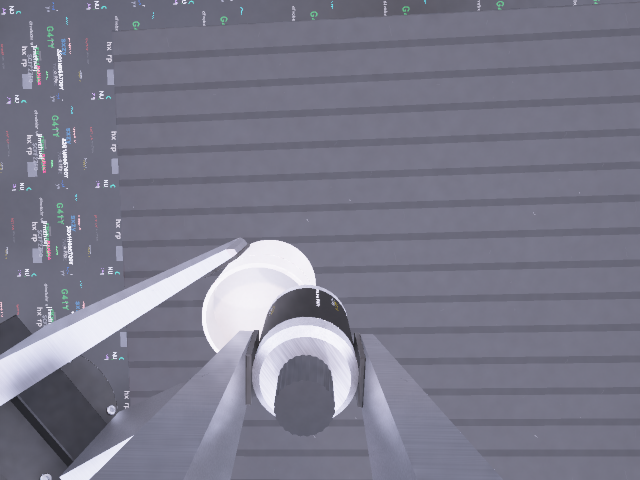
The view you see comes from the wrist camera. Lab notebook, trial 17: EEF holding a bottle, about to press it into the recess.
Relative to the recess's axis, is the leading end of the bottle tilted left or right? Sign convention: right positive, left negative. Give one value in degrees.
0

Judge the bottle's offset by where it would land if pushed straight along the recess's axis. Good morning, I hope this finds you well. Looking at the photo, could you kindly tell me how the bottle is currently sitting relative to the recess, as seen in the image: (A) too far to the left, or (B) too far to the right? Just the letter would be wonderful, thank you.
B

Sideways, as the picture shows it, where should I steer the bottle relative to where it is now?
Further left
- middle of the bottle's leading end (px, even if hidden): (306, 321)
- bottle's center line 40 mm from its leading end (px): (305, 385)
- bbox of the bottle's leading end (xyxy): [273, 289, 340, 353]
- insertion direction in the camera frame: [-0.02, -0.18, 0.98]
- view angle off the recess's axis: 21 deg
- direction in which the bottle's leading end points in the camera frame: [-0.02, -0.18, 0.98]
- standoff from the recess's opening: 0.2 mm
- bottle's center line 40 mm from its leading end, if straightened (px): (304, 385)
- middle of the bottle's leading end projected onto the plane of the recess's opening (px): (306, 321)
